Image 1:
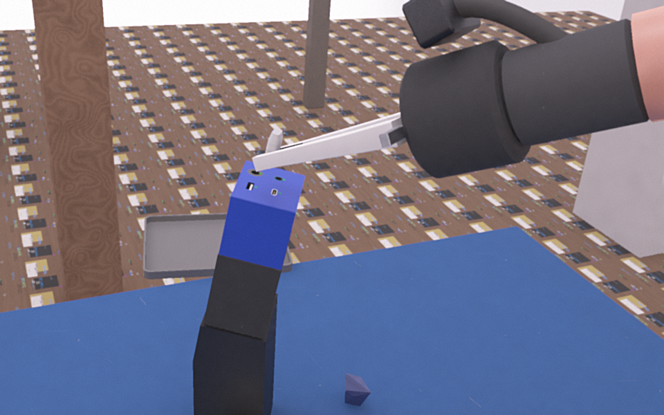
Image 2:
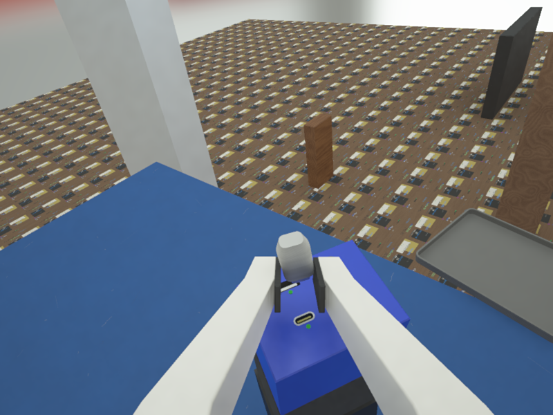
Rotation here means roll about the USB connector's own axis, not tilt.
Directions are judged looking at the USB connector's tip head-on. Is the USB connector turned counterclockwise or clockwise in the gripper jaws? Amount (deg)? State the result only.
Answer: Clockwise, 13°
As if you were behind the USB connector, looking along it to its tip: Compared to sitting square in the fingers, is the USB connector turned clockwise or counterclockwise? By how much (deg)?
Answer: Counterclockwise, 13°
